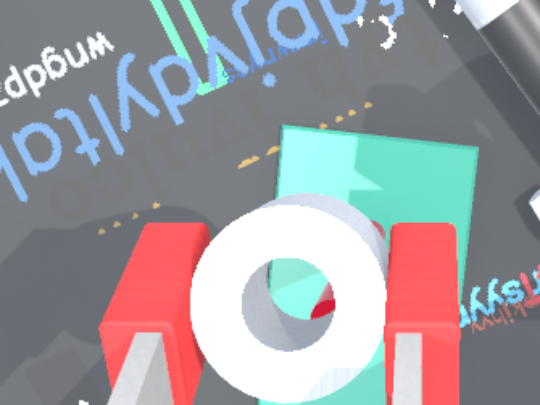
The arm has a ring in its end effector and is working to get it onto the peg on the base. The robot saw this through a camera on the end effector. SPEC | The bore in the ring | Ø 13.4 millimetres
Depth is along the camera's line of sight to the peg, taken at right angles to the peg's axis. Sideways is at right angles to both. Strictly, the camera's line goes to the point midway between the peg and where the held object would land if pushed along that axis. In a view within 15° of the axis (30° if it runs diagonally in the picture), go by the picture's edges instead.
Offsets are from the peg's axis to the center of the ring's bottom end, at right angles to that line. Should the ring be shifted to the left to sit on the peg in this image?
No
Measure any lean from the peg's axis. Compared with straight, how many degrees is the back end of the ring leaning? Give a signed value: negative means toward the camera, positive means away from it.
-7.6°
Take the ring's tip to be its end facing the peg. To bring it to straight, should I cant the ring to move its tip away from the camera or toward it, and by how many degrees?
Tip toward the camera, 7.6°
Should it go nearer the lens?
No
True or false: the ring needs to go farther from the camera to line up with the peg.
True
